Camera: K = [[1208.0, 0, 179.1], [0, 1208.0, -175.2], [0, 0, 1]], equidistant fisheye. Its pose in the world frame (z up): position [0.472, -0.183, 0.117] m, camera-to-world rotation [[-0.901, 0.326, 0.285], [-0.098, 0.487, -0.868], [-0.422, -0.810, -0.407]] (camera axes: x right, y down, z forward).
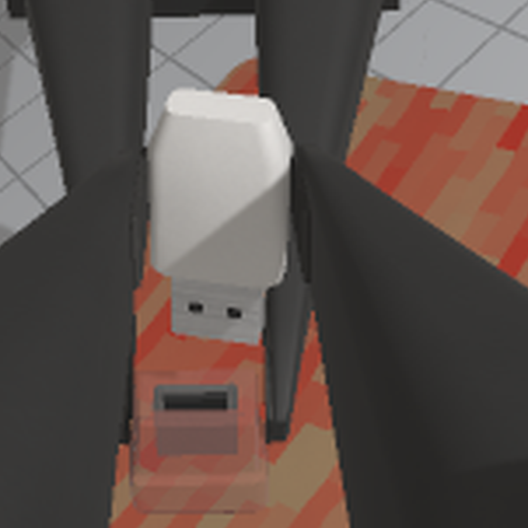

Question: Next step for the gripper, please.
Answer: Tilt the held flash drive's tail end 5.6° towards the camera, pivoting on its tip. Turn it 13.0° counterclockwise, as seen from its tail end. Shift the held flash drive 3.7 mm left and 2.5 mm away from the camera. Then push it straight in.
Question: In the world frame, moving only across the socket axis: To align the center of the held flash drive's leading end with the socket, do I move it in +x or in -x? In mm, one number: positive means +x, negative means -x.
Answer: +3.7
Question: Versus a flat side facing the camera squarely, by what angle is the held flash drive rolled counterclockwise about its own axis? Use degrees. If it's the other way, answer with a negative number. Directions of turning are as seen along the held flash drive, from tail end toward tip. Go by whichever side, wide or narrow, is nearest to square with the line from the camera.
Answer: -11.6
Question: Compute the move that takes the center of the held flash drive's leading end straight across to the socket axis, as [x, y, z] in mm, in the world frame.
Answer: [3.7, -2.0, 1.4]
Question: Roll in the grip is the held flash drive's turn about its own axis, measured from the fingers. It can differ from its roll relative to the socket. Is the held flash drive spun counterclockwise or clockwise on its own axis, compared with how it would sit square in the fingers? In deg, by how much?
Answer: 12.9° clockwise
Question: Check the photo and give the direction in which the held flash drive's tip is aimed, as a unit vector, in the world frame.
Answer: [0.39, 0.16, -0.90]
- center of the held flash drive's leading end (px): x=217, y=329
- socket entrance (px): x=195, y=397
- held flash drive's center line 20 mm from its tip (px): x=219, y=218
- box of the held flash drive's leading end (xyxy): [171, 312, 263, 346]
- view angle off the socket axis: 37.3°
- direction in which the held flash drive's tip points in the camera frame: [0.01, 0.94, 0.34]
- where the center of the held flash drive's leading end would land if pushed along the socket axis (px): x=220, y=409
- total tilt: 6.0°
